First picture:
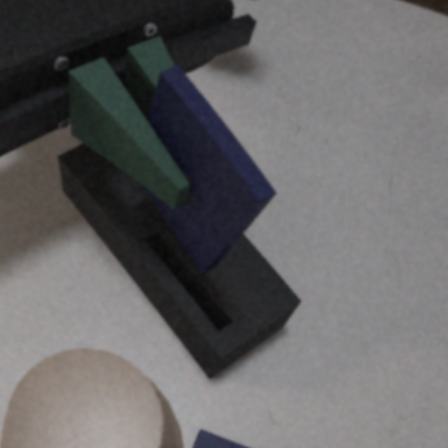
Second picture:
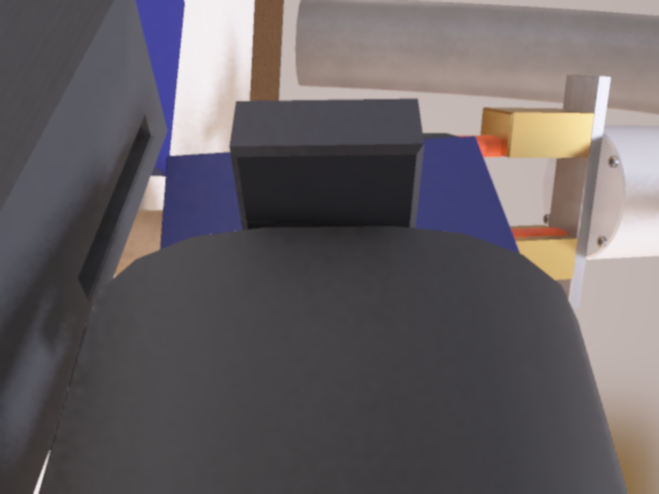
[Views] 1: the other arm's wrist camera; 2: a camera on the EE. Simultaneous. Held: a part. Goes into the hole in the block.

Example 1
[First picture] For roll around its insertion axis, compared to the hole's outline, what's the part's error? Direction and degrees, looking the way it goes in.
Clockwise 2°
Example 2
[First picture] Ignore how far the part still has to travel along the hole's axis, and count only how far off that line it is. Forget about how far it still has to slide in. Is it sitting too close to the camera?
No
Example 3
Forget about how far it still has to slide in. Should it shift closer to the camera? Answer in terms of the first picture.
Yes
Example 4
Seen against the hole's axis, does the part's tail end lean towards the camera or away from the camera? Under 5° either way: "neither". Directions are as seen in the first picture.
Towards
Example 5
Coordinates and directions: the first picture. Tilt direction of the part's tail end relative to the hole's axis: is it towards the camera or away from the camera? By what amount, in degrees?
9° towards
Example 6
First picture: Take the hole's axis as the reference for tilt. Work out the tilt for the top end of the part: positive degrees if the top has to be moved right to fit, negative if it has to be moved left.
-7°
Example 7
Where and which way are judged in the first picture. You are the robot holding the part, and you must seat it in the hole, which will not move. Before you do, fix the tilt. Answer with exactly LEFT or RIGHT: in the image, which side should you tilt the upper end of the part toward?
LEFT
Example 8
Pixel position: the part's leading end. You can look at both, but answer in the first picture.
(174, 219)
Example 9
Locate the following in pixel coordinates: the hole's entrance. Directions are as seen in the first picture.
(187, 278)
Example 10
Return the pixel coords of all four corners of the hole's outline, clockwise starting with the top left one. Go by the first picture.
(144, 238), (158, 230), (233, 321), (218, 330)
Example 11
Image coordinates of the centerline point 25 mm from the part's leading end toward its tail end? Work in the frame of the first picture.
(188, 189)
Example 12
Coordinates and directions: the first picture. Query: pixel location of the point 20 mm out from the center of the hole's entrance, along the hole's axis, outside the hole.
(194, 251)
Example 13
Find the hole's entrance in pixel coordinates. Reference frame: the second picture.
(120, 198)
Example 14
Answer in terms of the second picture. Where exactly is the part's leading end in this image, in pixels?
(163, 251)
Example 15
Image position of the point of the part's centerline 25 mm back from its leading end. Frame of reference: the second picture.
(301, 240)
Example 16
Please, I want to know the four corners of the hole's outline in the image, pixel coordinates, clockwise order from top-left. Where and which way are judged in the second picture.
(146, 112), (153, 135), (89, 300), (79, 277)
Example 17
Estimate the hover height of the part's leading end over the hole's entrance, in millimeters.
14.0
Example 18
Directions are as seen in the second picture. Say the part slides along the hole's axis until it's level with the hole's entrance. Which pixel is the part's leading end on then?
(87, 246)
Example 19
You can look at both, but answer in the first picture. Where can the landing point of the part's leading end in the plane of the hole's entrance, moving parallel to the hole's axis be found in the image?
(171, 239)
